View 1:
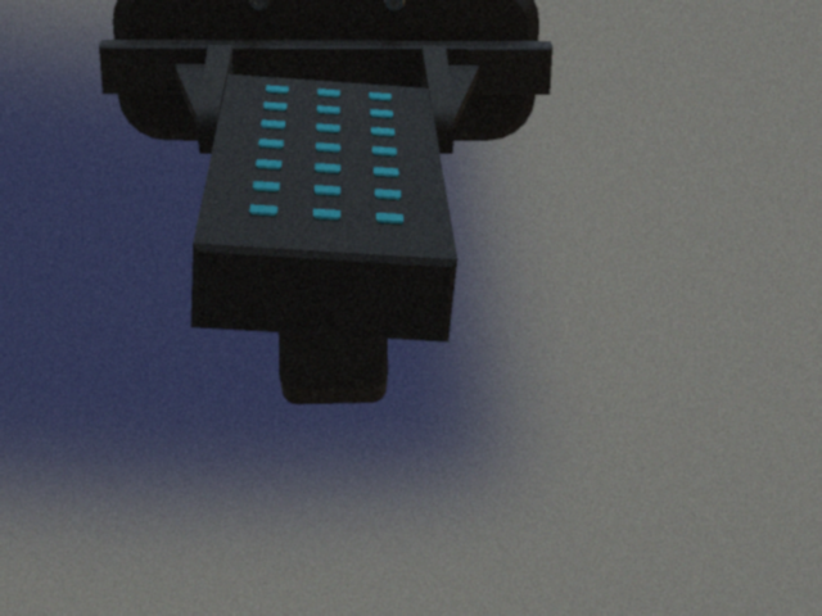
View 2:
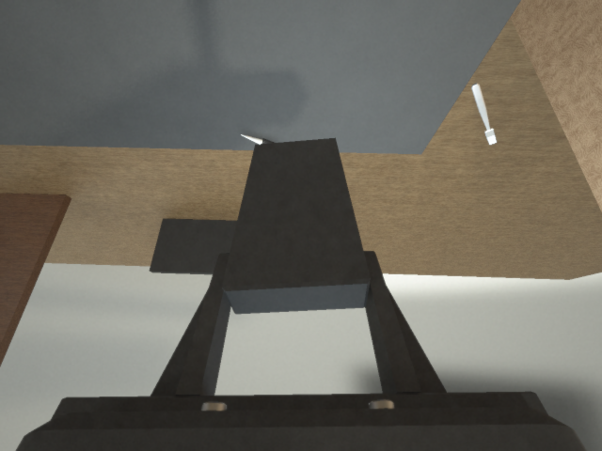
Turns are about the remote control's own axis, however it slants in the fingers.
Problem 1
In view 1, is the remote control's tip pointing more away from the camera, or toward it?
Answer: toward
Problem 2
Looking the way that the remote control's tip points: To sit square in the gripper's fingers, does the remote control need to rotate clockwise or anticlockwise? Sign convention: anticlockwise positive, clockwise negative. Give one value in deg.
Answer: -4
